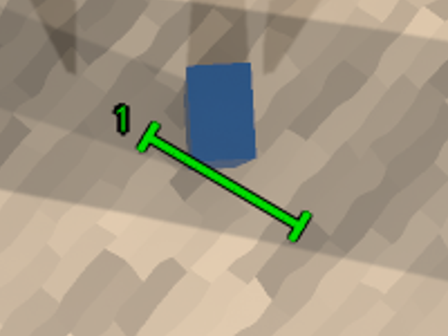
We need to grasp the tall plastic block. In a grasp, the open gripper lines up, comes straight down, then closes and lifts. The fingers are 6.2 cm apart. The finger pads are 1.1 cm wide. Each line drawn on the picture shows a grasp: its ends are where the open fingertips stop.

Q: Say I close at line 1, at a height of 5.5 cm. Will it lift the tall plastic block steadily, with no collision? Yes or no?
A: No
